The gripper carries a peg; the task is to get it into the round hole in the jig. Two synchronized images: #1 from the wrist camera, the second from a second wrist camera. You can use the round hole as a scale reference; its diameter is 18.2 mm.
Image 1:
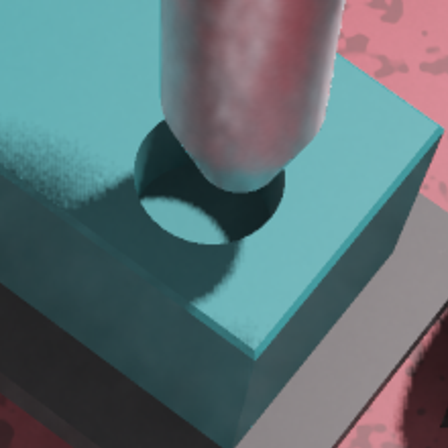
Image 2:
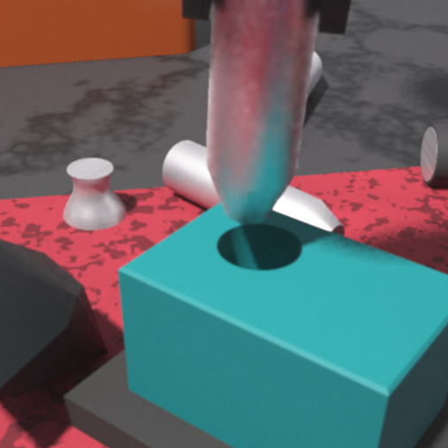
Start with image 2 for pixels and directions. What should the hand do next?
Tilt the peg's top 3° left and 5° away from the camera, pivoting on its tip. Shift the peg 2.9 mm right and 1.7 mm toward the camera. Then slide it straight in.

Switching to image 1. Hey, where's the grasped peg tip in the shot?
(239, 157)

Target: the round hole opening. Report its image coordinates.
(209, 175)

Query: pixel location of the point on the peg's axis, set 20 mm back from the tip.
(248, 38)

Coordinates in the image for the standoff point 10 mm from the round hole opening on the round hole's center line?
(216, 130)

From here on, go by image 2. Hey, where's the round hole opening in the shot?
(259, 246)

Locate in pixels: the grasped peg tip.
(247, 210)

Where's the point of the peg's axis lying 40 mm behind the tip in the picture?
(265, 14)

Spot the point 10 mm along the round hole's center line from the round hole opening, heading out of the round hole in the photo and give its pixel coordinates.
(261, 204)

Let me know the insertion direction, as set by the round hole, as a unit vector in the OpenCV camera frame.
[-0.03, 0.77, 0.64]

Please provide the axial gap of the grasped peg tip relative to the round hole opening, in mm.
7.6 mm

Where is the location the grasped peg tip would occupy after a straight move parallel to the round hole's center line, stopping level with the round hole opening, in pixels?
(246, 241)

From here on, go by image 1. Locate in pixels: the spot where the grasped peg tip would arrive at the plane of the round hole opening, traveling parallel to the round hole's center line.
(233, 190)
